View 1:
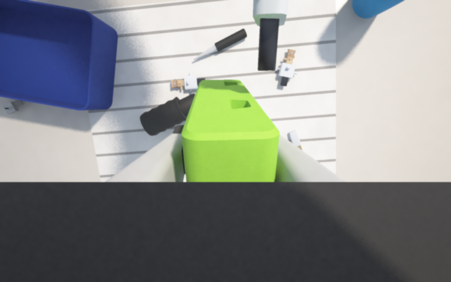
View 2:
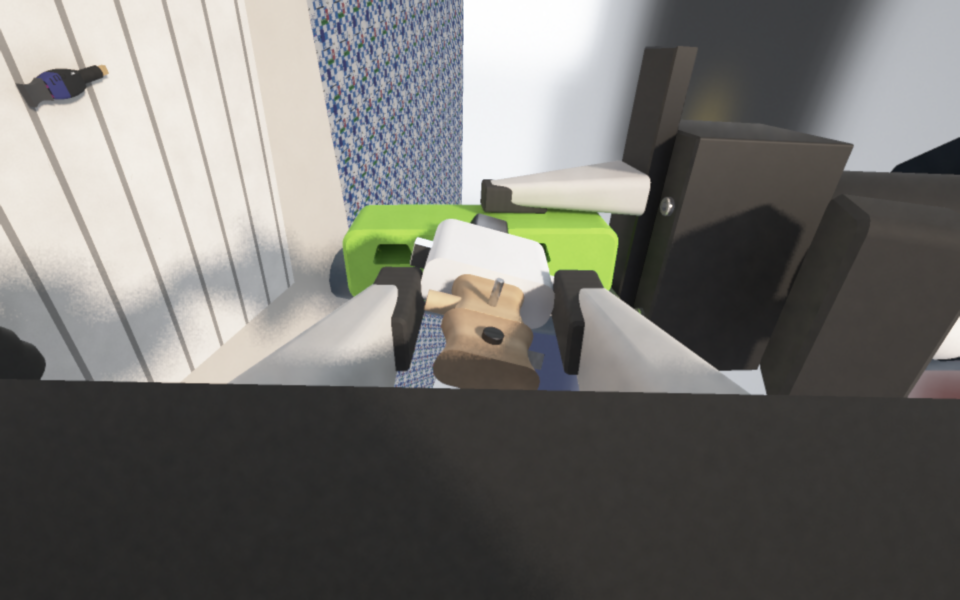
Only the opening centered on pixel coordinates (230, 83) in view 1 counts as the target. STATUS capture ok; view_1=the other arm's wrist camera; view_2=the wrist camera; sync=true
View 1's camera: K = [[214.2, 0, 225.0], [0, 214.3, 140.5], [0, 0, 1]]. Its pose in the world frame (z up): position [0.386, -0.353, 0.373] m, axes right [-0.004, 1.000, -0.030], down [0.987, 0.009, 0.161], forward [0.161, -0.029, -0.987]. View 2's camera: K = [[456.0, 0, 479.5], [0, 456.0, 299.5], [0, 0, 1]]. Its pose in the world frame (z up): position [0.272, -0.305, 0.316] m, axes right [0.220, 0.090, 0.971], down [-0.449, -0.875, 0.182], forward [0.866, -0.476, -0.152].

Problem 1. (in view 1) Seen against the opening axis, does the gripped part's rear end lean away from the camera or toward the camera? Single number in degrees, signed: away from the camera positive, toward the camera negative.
4
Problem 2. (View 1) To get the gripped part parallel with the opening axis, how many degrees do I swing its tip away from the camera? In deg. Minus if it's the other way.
4
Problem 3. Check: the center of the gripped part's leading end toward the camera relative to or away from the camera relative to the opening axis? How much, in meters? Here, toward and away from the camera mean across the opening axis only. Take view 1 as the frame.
toward, 0.023 m
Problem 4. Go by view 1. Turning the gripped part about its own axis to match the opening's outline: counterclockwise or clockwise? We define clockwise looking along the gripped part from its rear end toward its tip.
counterclockwise
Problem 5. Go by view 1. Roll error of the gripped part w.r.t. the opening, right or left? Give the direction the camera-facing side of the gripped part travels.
left
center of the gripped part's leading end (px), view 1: [266, 70]
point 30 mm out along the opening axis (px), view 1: [231, 5]
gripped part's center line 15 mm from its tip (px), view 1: [270, 18]
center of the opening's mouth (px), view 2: [393, 254]
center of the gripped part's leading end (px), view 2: [489, 227]
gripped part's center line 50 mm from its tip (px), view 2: [487, 344]
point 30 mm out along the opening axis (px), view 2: [375, 311]
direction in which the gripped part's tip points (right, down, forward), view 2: [0.02, -0.47, 0.88]
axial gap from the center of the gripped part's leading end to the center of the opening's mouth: 0.008 m
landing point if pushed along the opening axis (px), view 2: [487, 216]
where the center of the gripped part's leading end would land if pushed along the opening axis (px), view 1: [265, 94]
